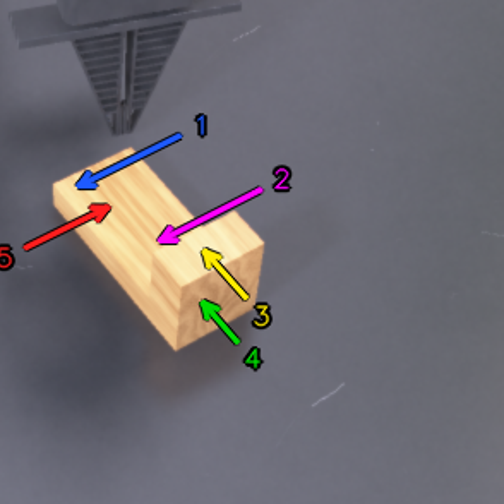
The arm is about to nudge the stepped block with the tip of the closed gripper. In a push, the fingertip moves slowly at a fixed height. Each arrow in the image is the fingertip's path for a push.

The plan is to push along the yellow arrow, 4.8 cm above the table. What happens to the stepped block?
It slides along with almost no turn.
